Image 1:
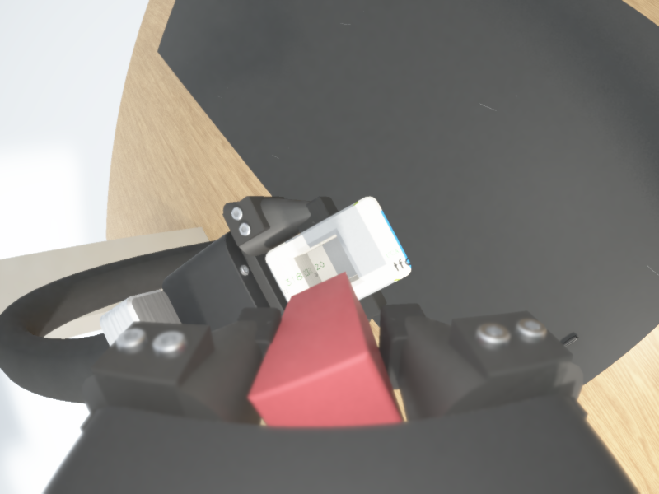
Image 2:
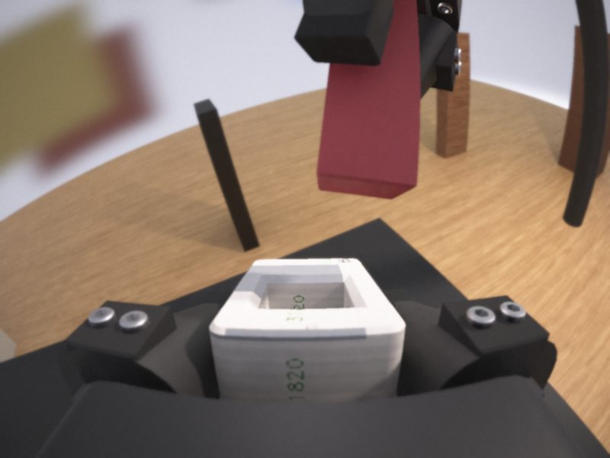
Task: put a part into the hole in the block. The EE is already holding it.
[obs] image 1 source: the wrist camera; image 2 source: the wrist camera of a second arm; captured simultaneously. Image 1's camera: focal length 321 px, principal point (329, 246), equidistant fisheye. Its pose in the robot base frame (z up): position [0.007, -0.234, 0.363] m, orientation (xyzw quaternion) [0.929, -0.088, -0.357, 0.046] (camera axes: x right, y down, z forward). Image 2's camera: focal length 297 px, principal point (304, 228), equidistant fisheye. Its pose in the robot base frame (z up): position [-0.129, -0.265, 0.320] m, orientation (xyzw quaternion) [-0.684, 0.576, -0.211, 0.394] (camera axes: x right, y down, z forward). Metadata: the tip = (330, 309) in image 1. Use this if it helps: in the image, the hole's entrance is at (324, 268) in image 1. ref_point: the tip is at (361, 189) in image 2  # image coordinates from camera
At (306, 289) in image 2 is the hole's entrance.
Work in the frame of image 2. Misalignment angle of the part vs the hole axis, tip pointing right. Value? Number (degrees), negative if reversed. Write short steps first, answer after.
Tip at (361, 189)
30 mm back along its center line: (370, 76)
If it were straight, that would be at (357, 67)
The difference has a component of 14.6 px right
At about 3.99 px/mm, that's 14.6 / 3.99 = 3.7 mm
Its back end leans asin(3.7 / 30) = 7° that way, so its tip points left
=> -7
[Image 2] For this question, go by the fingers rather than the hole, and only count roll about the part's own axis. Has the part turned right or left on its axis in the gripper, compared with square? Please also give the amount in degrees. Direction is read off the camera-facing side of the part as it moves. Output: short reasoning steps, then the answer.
Across its tip, its midline runs from (320, 184) to (400, 195)
Square in the fingers, that would run from (323, 187) to (401, 192)
So it's rolled about 24° right
=> right, 24 degrees
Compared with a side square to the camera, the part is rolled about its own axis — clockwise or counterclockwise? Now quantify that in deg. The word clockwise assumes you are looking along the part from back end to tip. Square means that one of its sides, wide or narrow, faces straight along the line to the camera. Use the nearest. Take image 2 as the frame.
counterclockwise, 6 degrees
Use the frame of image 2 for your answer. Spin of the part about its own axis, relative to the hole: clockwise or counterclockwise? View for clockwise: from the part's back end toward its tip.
clockwise
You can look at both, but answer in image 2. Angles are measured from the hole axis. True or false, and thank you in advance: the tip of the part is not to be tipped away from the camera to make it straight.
False
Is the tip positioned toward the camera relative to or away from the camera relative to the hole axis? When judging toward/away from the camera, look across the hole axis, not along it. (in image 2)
away
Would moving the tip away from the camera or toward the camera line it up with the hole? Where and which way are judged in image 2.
toward
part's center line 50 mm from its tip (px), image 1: (332, 383)
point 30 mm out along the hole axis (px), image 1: (306, 280)
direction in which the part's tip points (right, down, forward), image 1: [0.00, -0.11, 0.99]
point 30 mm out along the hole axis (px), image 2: (304, 160)
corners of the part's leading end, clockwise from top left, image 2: (319, 176), (412, 188), (391, 199), (320, 190)
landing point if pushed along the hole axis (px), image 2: (359, 287)
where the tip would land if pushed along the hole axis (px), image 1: (340, 295)
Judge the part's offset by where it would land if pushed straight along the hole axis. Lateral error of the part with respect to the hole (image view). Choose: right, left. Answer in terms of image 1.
Right
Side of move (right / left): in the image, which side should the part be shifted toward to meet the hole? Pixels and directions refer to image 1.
Left
